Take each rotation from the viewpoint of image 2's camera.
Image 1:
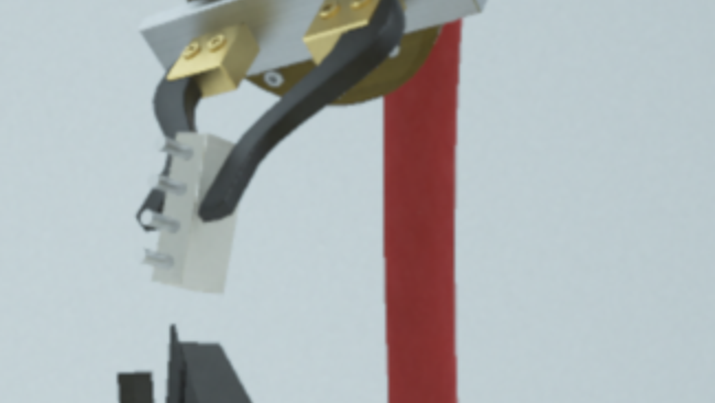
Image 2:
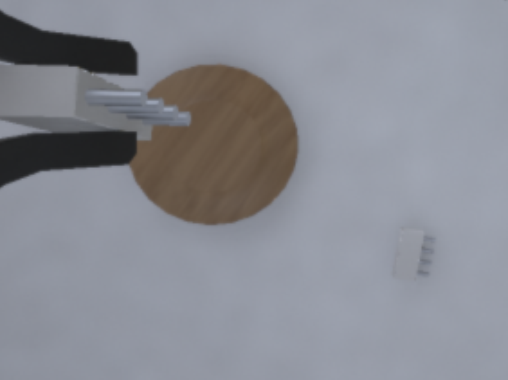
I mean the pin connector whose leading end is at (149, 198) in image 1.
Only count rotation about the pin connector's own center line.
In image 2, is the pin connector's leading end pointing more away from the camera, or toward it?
toward

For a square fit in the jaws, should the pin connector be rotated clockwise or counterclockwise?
counterclockwise
